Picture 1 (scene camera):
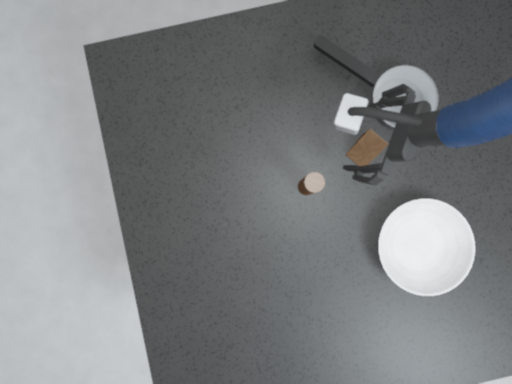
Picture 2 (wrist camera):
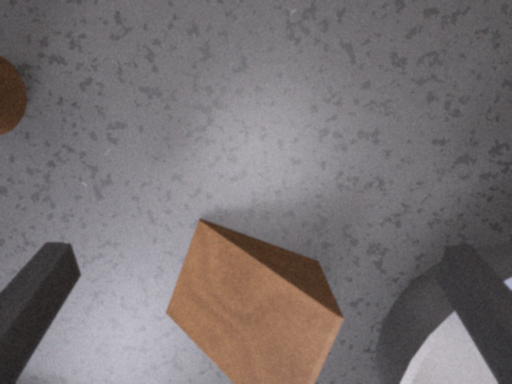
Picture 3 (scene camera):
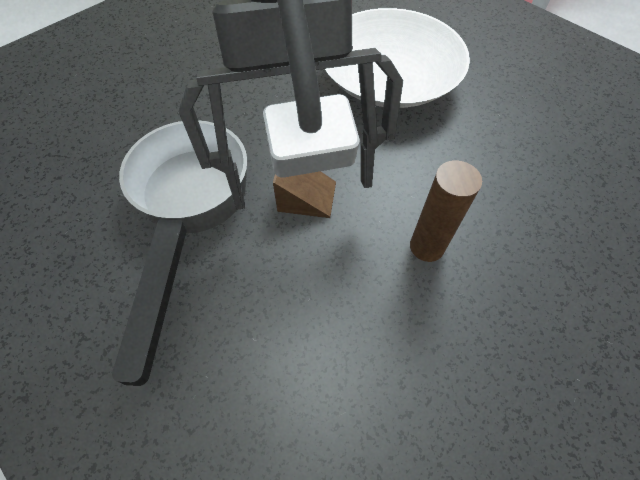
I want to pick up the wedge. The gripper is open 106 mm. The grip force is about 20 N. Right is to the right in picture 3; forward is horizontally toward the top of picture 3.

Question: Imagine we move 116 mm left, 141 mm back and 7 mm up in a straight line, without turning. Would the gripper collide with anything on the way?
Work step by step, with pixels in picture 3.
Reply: Path of the gripper's tip: (304, 194) to (134, 352)
Height above the table: 45 mm to 52 mm
Nothing is in the way.
Answer: No.
